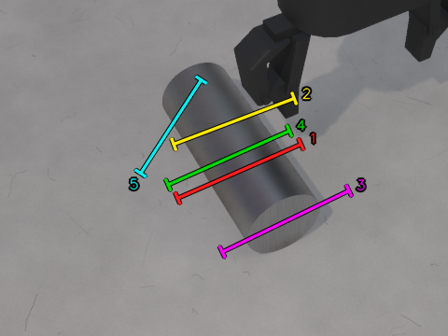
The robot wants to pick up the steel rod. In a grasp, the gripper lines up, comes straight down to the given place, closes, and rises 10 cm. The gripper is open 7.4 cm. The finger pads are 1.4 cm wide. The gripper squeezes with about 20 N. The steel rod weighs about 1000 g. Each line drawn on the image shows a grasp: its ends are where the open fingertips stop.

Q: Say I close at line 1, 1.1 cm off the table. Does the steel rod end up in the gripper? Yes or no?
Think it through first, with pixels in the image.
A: Open fingertips: [177, 198] and [300, 144]
Way in: clear.
The fingers overlap it by 2.9 cm from their tips.
Width at the pads: 4.0 cm
Once gripped, the pads press on it head-on.
Weight: about 1000 g
Center of mass: [237, 153], 0.4 cm horizontally from the middle of where it's gripped
The pads can hold that.
Answer: Yes
